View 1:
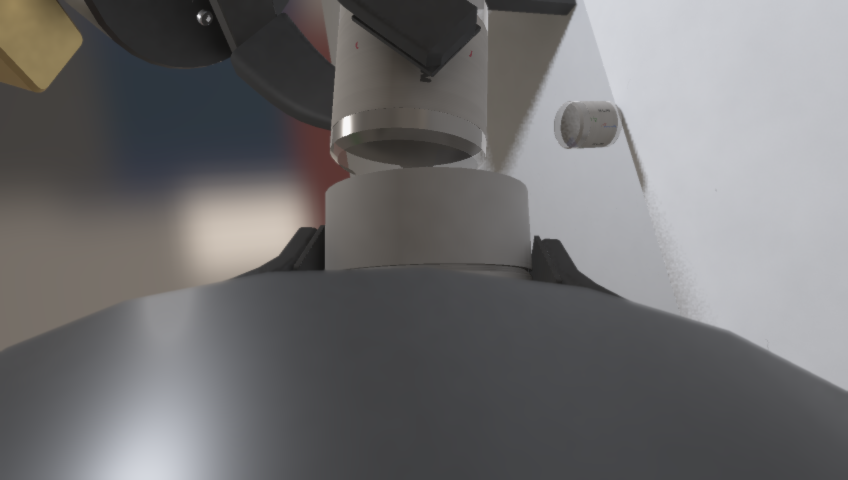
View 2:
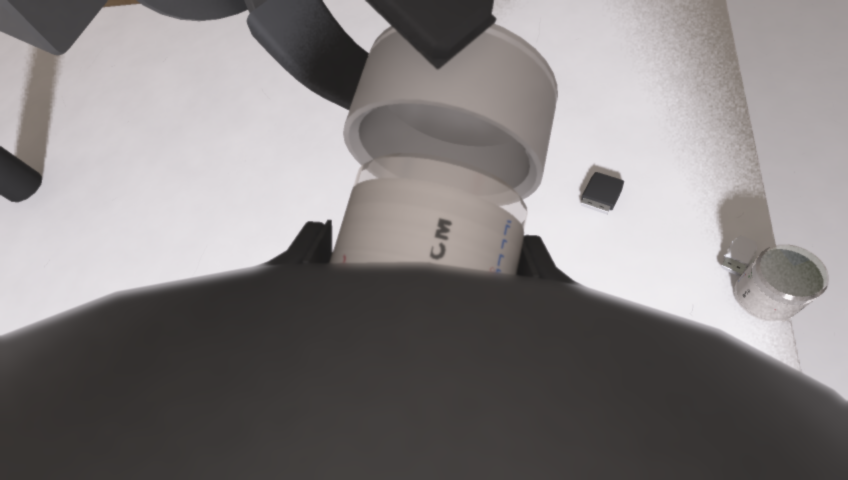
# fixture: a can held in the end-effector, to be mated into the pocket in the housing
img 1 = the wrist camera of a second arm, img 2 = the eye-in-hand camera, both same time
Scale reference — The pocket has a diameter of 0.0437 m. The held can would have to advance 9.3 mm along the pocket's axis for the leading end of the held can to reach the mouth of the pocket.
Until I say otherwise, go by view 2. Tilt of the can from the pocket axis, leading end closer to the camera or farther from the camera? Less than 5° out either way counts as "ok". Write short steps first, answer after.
If it were straight, the can would be seen about 66° from end-on
It's seen about 69° from end-on
Its rear end leans 69 - 66 = 3° farther from the camera, so its leading end points closer to the camera
Answer: ok
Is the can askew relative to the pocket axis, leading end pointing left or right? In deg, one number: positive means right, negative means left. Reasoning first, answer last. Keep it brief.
Leading end at (442, 190)
10 mm back along its center line: (433, 230)
If it were straight, that would be at (432, 229)
The difference has a component of 0.3 px right
At about 4.36 px/mm, that's 0.3 / 4.36 = 0.1 mm
Its rear end leans asin(0.1 / 10) = 1° that way, so its leading end points left
Answer: -1
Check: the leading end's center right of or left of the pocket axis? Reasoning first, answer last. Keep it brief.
Leading end at (442, 190), pocket at (440, 162)
Gap along the axis ≈ 9.3 mm
Pushed straight in, it lands at (451, 156)
Its miss has a component of 9.2 px right
Scale that way ≈ 4.07 px/mm
Offset = 9.2 / 4.07 = 2.3 mm
Answer: Right
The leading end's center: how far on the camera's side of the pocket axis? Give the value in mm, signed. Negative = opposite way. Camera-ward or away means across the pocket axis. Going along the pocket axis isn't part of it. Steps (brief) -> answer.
View 2: leading end at (442, 190), pocket at (440, 162)
View 1: leading end at (407, 165), pocket at (426, 197)
Let g be the gap along the axis, d the offset away from view 2's camera, and s the offset to the right in view 2
s ≈ 2.3 mm
In view 2 it looks 6.1 mm out along the axis: 0.89 g + 0.46 d = 6.1
In view 1 it looks -4.6 mm across the axis (right is positive): 1.0 d - 0.02 s = -4.6
Solving: g = 9.2 mm, d = -4.6 mm
Answer: +4.6
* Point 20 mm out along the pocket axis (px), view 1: (424, 123)
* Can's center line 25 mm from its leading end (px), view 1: (411, 77)
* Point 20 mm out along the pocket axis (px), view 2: (421, 236)
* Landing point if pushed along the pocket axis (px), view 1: (408, 200)
